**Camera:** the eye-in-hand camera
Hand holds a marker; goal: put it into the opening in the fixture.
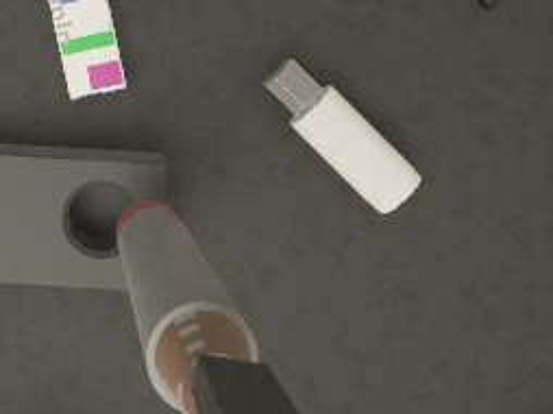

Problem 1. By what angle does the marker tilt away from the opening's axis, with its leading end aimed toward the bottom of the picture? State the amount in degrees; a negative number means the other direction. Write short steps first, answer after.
Leading end at x=149, y=232
50 mm back along its center line: x=171, y=284
If it were straight, that would be at x=163, y=285
The difference has a component of 1.8 px toward the top of the picture
At about 4.54 px/mm, that's 1.8 / 4.54 = 0.4 mm
Its tail end leans asin(0.4 / 50) = 0° that way
So: 0
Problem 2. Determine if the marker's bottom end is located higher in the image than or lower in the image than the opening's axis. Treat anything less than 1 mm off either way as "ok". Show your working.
Leading end at x=149, y=232, opening at x=101, y=219
Gap along the axis ≈ 18.0 mm
Pushed straight in, it lands at x=146, y=219
Its miss has a component of 0.6 px toward the top of the picture
Scale that way ≈ 3.29 px/mm
Offset = 0.6 / 3.29 = 0.2 mm
So: ok
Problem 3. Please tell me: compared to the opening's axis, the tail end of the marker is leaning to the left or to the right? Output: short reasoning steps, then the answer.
Leading end at x=149, y=232
50 mm back along its center line: x=171, y=284
If it were straight, that would be at x=163, y=285
The difference has a component of 7.8 px to the right
At about 4.53 px/mm, that's 7.8 / 4.53 = 1.7 mm
Its tail end leans asin(1.7 / 50) = 2° that way, so its leading end points to the left
So: Right
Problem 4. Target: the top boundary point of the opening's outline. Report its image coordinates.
x=101, y=185
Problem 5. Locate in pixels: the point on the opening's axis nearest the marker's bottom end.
x=101, y=233
